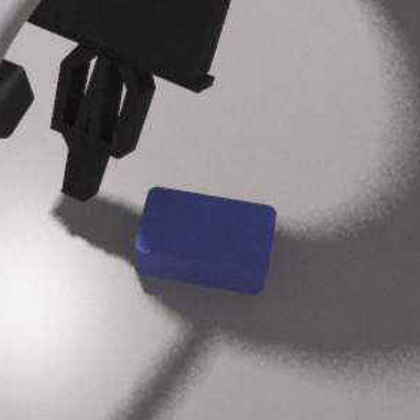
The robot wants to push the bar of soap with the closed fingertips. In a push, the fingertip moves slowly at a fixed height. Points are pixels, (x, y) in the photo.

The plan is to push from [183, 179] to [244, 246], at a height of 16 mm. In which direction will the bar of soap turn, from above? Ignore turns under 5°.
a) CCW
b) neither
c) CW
c
